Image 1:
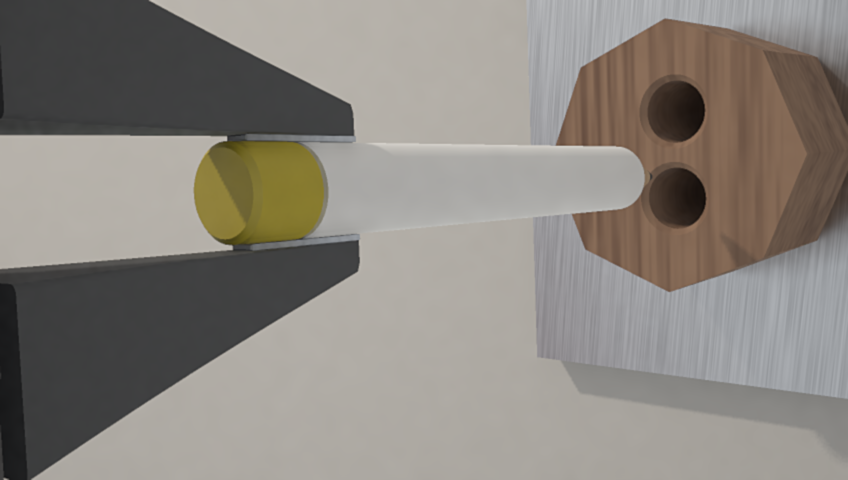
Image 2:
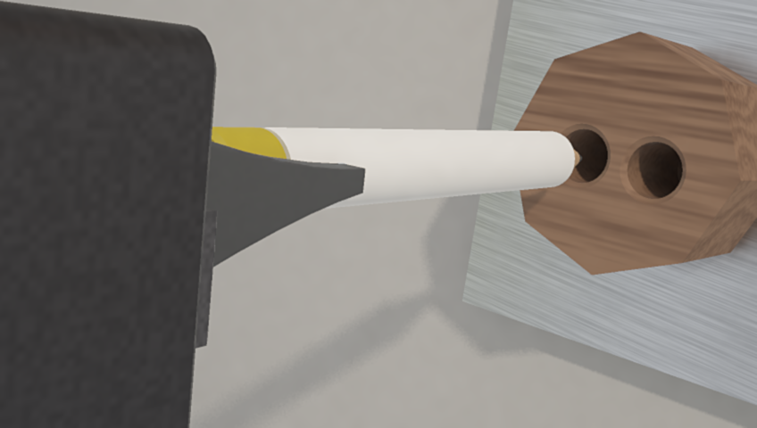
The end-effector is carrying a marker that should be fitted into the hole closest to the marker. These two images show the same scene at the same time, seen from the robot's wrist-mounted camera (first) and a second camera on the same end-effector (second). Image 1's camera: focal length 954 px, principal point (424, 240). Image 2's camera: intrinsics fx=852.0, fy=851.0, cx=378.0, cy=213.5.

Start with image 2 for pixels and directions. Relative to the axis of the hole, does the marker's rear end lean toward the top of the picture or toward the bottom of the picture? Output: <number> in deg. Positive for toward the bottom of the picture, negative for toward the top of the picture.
2
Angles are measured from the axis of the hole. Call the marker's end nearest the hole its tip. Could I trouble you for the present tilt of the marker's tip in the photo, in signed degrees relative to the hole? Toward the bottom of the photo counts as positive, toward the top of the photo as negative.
-2°
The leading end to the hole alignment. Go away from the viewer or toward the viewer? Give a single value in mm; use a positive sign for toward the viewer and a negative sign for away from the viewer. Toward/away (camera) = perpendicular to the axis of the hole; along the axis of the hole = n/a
-6.8
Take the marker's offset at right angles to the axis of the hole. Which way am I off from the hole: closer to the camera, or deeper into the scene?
Closer to the camera.
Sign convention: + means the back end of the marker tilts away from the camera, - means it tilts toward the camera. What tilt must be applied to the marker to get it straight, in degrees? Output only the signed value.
+2
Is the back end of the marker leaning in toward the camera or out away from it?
toward
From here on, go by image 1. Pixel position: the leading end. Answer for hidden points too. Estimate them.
(649, 176)
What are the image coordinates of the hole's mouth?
(674, 198)
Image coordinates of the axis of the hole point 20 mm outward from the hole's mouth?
(640, 204)
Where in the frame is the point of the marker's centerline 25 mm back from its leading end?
(605, 178)
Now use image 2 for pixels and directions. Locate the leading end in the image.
(579, 158)
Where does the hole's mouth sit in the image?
(580, 156)
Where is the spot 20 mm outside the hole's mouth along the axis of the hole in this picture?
(549, 155)
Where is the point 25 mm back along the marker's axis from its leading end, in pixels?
(539, 159)
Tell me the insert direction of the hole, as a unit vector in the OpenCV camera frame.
[0.65, -0.04, 0.76]
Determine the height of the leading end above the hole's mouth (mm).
13.7
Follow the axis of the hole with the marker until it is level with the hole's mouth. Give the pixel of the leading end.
(600, 158)
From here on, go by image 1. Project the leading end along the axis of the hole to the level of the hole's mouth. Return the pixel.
(672, 174)
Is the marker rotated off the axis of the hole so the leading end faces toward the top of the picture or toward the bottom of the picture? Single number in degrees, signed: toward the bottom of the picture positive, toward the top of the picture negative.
2
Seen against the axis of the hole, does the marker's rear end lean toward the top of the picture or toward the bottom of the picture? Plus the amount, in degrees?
2° up
